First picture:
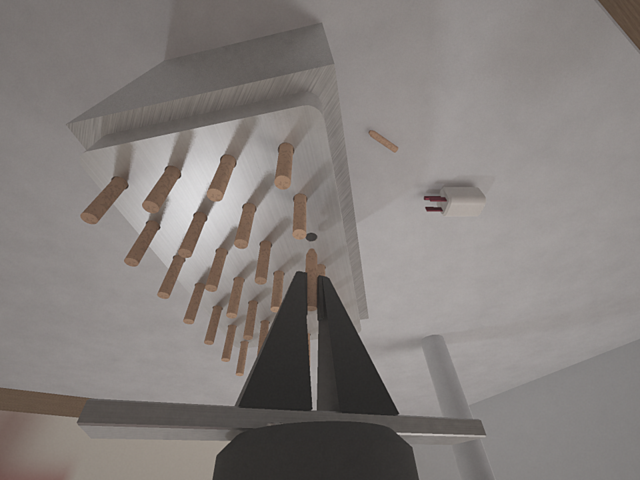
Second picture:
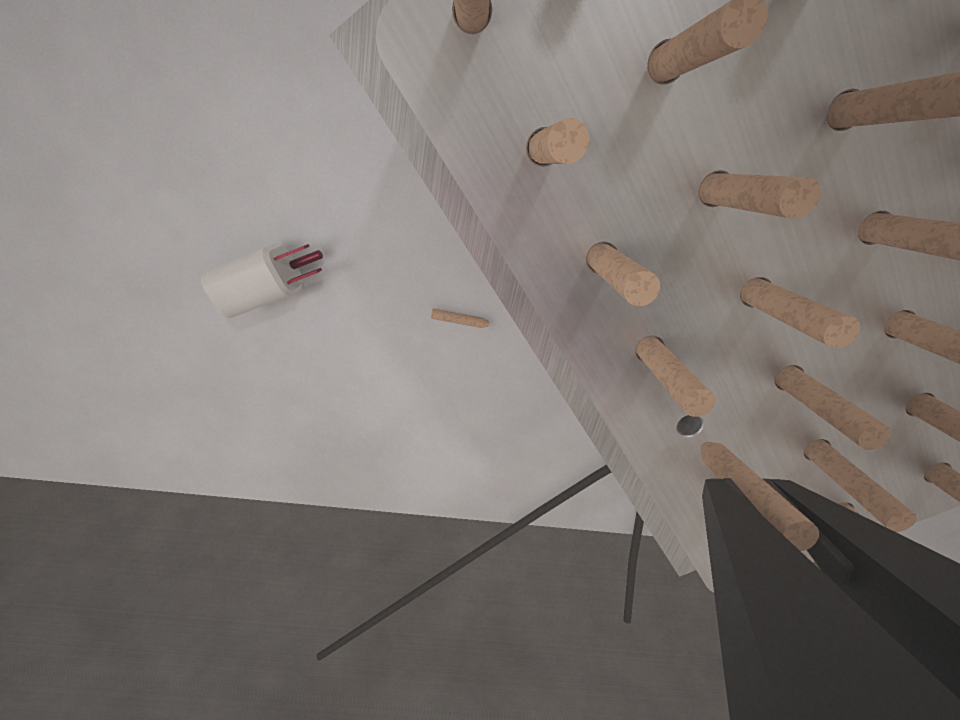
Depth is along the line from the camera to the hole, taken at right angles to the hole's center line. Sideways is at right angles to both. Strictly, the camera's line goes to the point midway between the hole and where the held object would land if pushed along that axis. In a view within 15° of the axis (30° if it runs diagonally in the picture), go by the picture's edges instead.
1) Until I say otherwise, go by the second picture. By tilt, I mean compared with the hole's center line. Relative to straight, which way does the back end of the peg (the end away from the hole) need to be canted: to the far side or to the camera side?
Far side
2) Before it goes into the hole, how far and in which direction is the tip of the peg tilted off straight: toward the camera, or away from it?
8° away from the camera
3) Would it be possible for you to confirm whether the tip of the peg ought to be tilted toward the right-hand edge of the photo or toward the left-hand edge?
It ought to be tilted toward the right-hand edge.
